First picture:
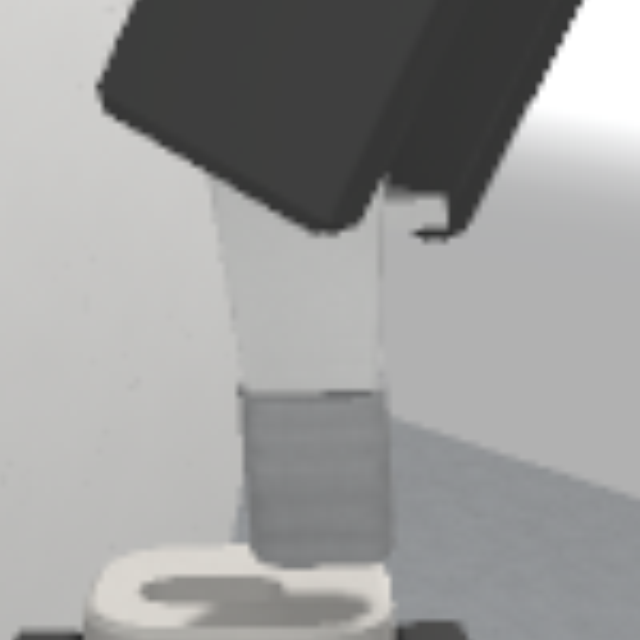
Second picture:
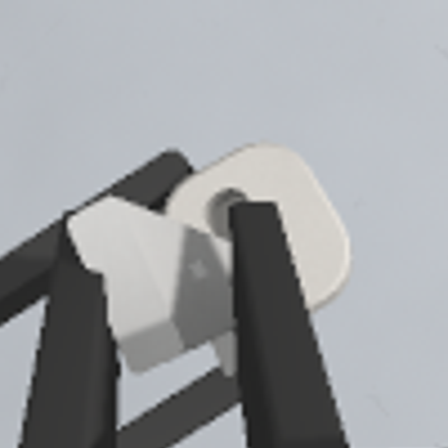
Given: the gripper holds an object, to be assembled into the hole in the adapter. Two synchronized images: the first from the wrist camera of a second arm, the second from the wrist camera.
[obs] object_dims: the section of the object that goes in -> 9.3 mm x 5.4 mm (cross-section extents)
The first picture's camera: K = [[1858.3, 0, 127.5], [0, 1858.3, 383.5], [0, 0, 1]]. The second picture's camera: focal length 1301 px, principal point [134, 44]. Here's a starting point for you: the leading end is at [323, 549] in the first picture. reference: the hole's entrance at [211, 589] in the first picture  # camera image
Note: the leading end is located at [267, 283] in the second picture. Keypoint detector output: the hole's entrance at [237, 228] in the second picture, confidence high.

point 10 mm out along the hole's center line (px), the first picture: [206, 441]
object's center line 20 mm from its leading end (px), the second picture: [214, 283]
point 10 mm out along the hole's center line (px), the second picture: [228, 219]
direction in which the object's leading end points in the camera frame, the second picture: [0.35, 0.17, 0.92]
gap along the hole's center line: 2.7 mm
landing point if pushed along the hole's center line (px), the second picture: [269, 285]
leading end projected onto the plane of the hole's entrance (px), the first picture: [324, 588]
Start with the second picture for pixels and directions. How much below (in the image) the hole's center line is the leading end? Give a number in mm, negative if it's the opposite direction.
6.5
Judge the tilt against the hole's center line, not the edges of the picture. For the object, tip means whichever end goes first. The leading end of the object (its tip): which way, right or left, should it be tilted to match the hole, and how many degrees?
Left, 10.5°
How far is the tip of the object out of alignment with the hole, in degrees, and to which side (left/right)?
10.5 degrees, right
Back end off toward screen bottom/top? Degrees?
Toward screen bottom, 3.0°
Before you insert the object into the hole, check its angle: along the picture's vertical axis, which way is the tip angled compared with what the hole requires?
Up
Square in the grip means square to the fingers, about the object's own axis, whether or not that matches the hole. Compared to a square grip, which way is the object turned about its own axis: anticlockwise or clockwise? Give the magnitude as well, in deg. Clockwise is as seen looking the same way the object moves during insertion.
22.9 degrees anticlockwise
